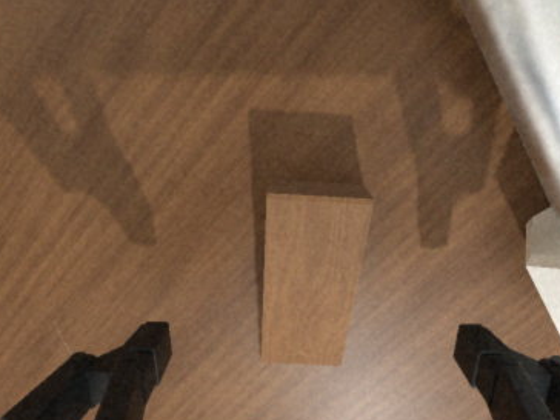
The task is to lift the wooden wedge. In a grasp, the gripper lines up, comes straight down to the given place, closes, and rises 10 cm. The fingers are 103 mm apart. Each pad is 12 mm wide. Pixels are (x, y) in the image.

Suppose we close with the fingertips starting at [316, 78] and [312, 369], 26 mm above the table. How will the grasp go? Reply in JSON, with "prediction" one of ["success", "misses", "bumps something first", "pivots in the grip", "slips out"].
{"prediction": "misses"}
